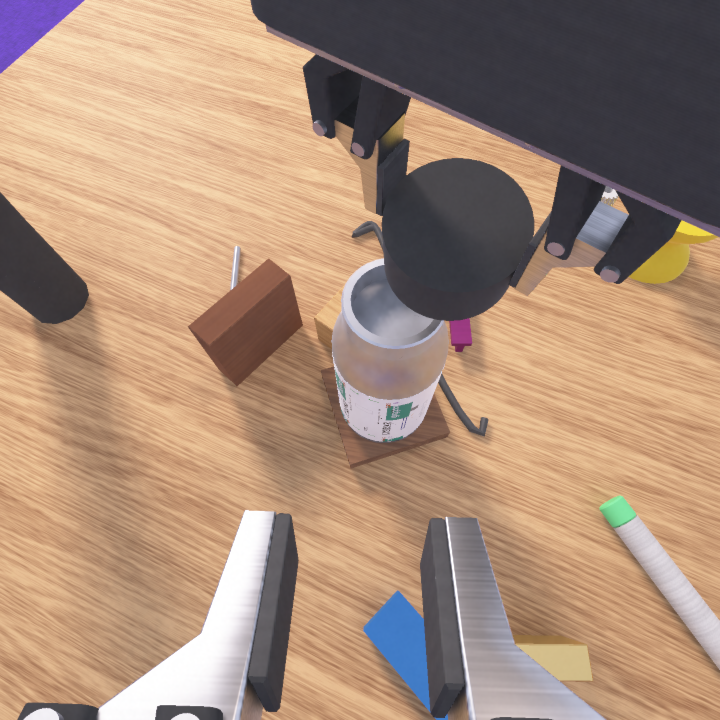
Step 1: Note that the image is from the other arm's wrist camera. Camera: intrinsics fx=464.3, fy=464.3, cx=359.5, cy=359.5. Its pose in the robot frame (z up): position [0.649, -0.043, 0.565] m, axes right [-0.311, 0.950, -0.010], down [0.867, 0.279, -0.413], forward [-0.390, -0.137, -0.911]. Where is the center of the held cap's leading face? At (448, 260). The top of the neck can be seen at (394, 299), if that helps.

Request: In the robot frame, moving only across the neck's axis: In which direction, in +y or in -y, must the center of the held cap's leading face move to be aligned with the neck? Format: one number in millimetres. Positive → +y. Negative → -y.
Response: -17.3

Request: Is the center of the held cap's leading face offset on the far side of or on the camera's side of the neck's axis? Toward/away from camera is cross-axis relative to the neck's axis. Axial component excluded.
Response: Far side

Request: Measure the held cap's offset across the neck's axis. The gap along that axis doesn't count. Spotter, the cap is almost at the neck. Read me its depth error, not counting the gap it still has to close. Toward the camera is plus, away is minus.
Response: -9.6 mm

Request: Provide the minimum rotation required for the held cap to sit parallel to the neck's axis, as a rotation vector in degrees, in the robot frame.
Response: [-1, -10, 0]

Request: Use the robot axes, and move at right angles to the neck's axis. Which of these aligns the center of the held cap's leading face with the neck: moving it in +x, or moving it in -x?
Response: +x

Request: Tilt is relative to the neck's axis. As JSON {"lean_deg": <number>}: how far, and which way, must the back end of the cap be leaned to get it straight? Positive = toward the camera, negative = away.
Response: {"lean_deg": -10}

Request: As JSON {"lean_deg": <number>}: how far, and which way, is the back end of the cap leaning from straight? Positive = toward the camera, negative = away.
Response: {"lean_deg": 10}

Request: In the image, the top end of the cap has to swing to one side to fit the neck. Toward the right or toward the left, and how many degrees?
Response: Toward the right, 2°

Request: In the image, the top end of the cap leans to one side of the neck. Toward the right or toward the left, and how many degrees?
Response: Toward the left, 2°

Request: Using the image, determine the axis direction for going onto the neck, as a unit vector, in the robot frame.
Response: [0.00, 0.00, -1.00]

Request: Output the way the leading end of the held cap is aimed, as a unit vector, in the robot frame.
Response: [-0.18, 0.02, -0.98]
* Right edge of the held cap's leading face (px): (513, 270)
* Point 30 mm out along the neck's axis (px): (399, 256)
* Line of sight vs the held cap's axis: 27 degrees
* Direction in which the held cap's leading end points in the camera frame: [0.08, 0.26, 0.96]

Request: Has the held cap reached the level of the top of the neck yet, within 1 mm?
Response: No
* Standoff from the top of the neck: 19.7 mm
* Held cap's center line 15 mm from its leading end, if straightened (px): (455, 235)
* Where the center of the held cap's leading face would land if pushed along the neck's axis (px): (440, 288)
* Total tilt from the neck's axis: 10 degrees
